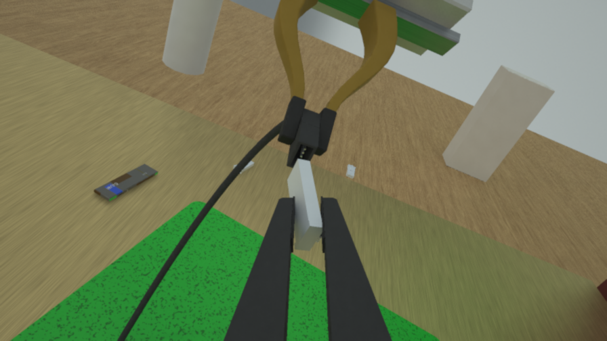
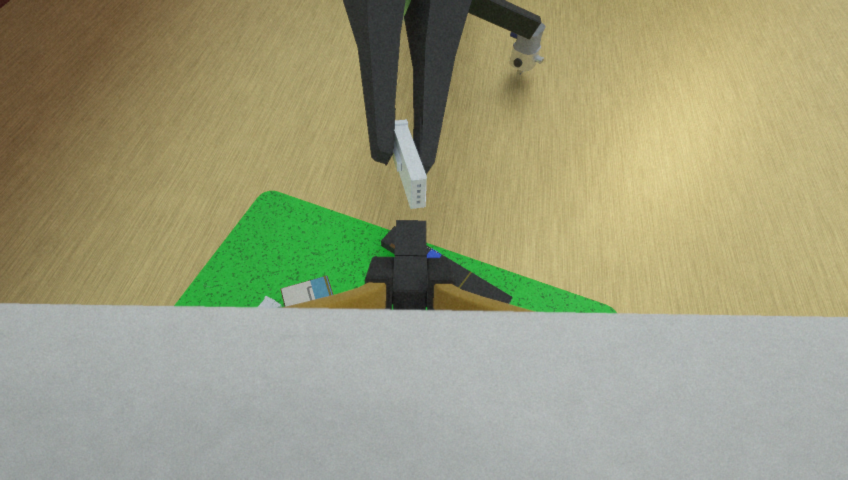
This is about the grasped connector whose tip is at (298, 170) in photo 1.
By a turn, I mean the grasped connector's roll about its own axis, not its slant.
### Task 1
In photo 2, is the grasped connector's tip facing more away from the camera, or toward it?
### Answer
Toward

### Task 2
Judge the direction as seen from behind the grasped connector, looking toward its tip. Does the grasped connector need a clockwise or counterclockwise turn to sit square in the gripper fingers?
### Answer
Counterclockwise

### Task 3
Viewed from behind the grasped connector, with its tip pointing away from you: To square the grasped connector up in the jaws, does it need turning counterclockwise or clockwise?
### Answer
Counterclockwise

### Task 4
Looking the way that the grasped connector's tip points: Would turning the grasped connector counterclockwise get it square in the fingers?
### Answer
Yes

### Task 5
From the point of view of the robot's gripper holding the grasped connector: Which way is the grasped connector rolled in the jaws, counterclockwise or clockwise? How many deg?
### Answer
21.8° clockwise
